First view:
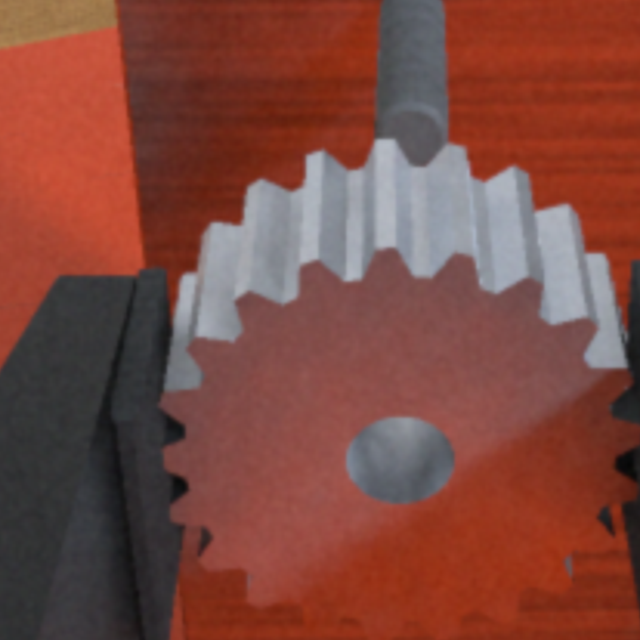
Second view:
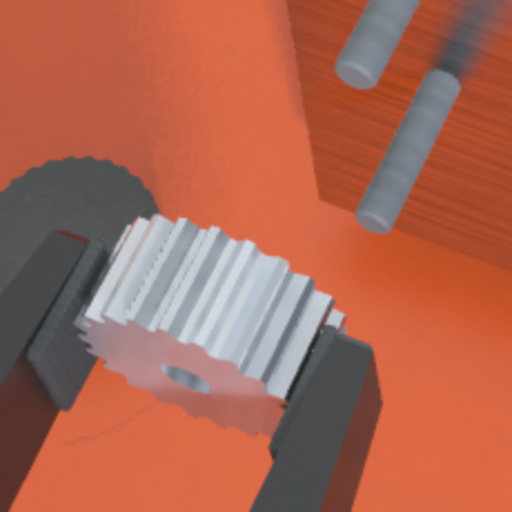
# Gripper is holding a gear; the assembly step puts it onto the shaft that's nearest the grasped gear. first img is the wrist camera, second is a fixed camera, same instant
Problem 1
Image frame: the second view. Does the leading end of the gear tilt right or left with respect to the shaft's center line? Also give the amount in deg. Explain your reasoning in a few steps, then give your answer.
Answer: Leading end at (236, 280)
10 mm back along its center line: (199, 353)
If it were straight, that would be at (198, 352)
The difference has a component of 2.1 px right
At about 8.33 px/mm, that's 2.1 / 8.33 = 0.3 mm
Its rear end leans asin(0.3 / 10) = 2° that way, so its leading end points left
Final answer: 2° left
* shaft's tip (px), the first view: (411, 138)
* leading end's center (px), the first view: (398, 341)
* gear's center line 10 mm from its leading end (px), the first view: (399, 428)
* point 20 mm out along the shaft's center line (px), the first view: (411, 257)
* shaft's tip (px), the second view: (353, 77)
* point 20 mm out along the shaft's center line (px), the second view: (286, 203)
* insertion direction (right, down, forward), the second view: [0.37, -0.75, 0.55]
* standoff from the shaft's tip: 32.0 mm
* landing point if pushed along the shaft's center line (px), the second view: (347, 74)
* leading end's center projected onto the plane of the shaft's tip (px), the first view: (401, 136)
